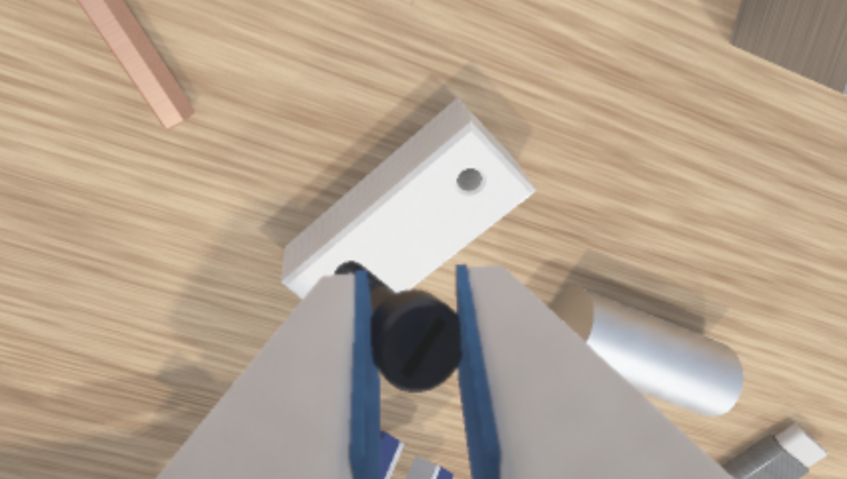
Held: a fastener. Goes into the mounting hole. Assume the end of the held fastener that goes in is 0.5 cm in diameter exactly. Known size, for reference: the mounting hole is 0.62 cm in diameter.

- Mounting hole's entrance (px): (470, 181)
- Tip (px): (349, 277)
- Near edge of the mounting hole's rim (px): (467, 170)
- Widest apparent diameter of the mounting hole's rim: 26 px
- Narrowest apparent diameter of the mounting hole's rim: 22 px
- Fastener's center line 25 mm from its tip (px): (419, 343)
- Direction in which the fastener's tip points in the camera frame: [-0.29, -0.08, 0.95]
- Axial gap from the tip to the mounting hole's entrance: 62 mm
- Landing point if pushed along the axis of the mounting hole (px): (341, 116)
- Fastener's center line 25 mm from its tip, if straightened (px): (356, 424)
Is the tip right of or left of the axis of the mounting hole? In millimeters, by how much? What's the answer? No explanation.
Left, 25 mm
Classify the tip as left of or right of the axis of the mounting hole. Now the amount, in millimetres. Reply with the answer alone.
Left, 25 mm
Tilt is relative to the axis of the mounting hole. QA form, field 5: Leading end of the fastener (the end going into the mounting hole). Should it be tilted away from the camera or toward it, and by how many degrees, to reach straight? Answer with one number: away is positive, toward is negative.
-15°
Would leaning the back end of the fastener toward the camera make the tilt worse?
Yes
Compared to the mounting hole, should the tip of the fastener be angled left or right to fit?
Right.
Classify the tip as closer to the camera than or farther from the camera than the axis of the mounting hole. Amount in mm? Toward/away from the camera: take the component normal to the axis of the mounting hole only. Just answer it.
Closer, 25 mm
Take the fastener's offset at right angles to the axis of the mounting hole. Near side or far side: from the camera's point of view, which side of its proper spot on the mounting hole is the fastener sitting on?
Near side
